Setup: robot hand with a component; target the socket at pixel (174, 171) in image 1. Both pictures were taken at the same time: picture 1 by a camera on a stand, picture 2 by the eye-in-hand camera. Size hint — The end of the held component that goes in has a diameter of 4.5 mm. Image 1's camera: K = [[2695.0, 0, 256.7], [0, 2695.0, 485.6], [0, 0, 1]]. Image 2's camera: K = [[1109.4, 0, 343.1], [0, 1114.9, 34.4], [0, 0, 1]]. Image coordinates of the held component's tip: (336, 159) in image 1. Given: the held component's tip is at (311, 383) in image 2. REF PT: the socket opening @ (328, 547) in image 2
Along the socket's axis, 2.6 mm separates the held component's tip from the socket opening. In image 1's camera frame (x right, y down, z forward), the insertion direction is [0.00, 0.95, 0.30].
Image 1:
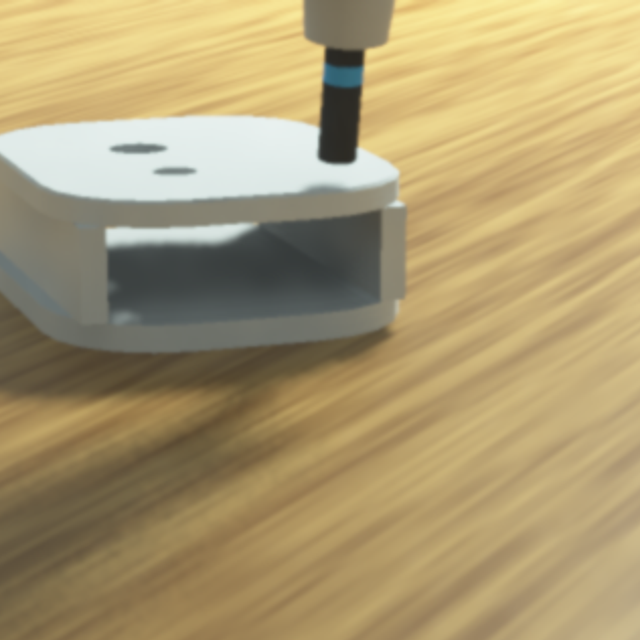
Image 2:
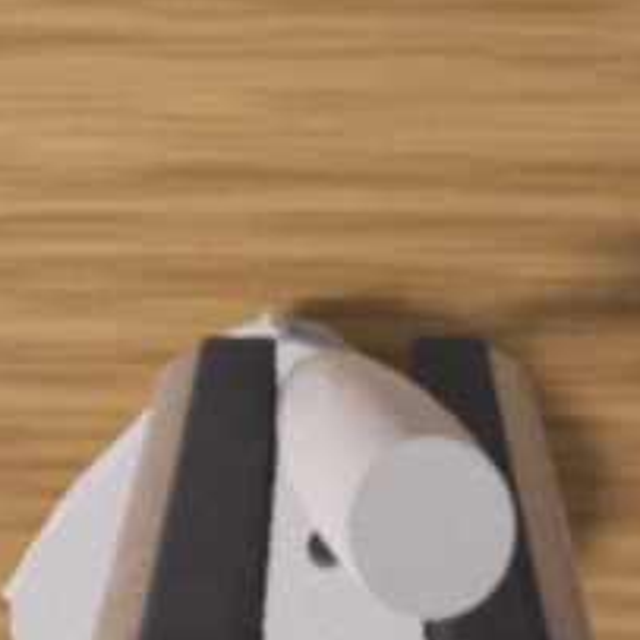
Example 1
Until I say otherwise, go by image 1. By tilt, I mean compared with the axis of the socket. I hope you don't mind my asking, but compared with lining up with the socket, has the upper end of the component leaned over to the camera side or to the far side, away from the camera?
Camera side
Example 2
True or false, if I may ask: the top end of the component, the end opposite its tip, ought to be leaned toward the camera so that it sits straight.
False
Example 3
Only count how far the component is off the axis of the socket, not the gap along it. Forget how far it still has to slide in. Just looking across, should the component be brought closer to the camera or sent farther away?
farther away
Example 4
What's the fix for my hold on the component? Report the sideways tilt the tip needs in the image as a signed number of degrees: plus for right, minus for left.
4°
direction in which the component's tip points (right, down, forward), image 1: [-0.06, 0.91, 0.42]
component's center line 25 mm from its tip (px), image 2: (335, 412)
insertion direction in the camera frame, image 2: [-0.03, 0.08, 1.00]
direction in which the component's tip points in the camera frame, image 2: [-0.12, 0.20, 0.97]
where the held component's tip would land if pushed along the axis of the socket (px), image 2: (311, 378)
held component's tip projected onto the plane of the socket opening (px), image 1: (336, 182)
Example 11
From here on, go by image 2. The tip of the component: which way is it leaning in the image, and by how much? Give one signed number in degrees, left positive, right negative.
5°
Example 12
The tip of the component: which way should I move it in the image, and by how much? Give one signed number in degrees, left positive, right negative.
-5°
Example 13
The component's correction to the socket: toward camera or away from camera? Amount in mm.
Away from camera, 19.5 mm.
